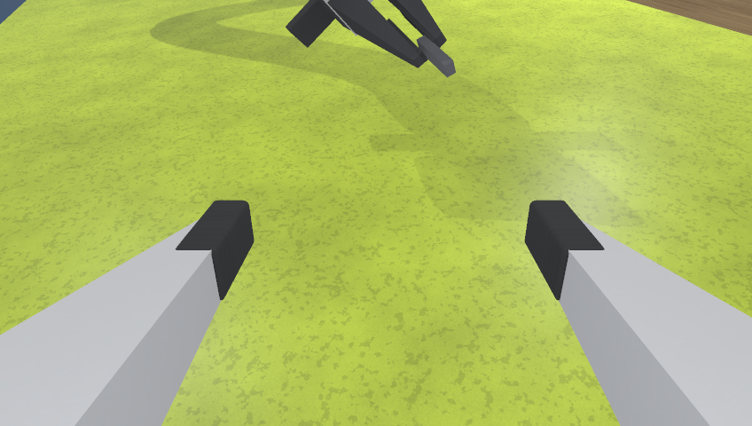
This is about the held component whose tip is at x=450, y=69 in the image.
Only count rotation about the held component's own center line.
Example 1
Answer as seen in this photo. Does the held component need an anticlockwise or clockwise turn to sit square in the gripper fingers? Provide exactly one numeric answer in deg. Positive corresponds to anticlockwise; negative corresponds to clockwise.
19

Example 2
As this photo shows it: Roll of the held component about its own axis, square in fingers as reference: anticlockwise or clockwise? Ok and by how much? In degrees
clockwise, 19°
